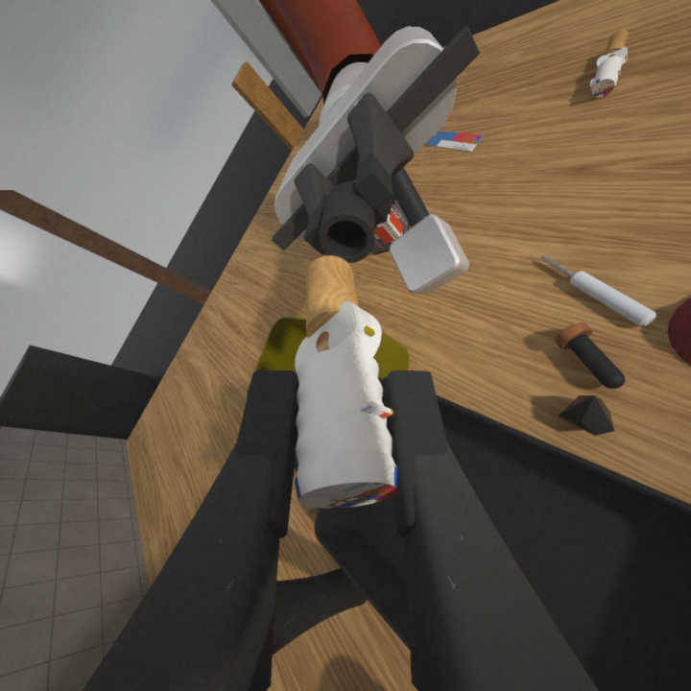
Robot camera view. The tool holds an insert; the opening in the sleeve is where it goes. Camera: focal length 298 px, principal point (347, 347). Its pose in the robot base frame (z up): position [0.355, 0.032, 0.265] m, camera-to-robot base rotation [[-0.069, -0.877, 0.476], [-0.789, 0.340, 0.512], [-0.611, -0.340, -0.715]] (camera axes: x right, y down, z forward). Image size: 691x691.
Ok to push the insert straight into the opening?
No. Swing the insert's tail end 9° left and 2° farther from the camera, pivoting on its tip. Move the insert 4 mm right and 5 mm farther from the camera. Then push it straight in.
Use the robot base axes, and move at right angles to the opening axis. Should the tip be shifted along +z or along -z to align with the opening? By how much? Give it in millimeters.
6 mm -z
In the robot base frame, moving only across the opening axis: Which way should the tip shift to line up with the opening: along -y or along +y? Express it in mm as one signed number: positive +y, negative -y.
1
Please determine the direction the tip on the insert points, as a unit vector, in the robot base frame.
[0.98, 0.13, -0.13]
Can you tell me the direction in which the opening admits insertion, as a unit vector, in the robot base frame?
[0.98, 0.00, -0.21]
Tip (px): (329, 275)
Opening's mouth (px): (346, 240)
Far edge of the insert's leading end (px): (327, 292)
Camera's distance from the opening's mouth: 11.3 cm
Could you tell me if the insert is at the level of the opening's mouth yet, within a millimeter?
No
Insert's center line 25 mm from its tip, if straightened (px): (319, 342)
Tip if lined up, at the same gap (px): (340, 289)
